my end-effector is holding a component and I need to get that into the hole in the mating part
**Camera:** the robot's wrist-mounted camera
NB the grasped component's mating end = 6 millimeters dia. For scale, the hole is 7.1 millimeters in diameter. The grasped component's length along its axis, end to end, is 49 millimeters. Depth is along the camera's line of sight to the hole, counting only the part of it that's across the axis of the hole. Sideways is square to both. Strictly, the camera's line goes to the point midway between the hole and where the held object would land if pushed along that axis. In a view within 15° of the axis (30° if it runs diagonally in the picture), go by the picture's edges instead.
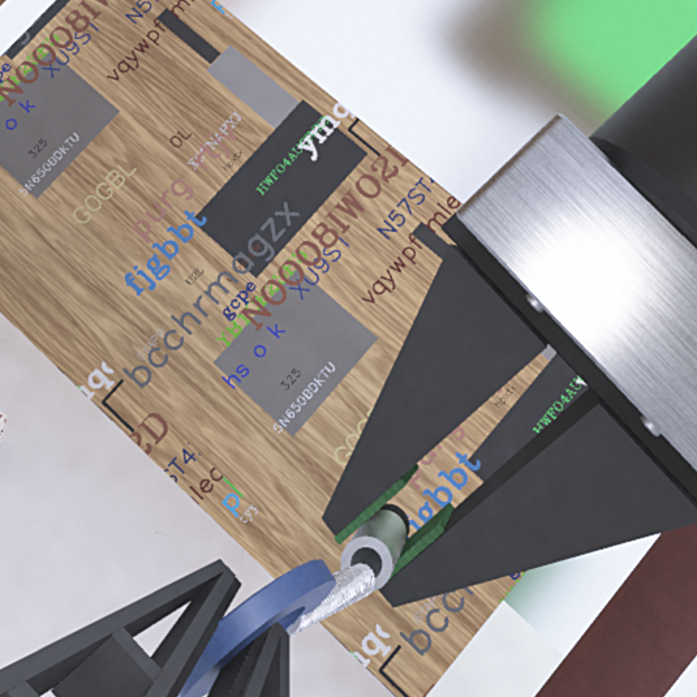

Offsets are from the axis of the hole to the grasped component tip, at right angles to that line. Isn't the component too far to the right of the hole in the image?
Yes
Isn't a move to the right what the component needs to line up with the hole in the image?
No
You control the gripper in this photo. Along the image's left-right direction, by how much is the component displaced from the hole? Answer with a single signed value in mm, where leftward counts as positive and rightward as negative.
-1 mm
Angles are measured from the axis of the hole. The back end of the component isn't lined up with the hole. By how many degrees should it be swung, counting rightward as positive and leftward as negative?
+13.9°
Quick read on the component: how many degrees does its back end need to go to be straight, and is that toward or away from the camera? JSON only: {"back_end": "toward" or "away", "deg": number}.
{"back_end": "away", "deg": 3.9}
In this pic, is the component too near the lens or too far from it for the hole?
Too near
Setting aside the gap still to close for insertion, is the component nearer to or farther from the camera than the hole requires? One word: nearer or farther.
nearer
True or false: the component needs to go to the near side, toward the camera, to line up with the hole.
False
